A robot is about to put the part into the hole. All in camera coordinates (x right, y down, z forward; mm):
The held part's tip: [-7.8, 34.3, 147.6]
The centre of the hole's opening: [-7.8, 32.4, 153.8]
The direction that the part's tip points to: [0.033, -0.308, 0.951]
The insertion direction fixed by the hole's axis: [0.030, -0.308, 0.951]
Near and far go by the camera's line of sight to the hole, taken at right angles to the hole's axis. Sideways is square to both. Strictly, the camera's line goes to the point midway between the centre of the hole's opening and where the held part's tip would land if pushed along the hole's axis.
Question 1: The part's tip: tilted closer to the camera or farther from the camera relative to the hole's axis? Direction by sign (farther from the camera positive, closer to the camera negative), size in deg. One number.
0
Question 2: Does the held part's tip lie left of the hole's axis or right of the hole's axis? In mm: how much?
Right, 0.1 mm
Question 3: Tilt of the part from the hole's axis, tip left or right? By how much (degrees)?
0 degrees
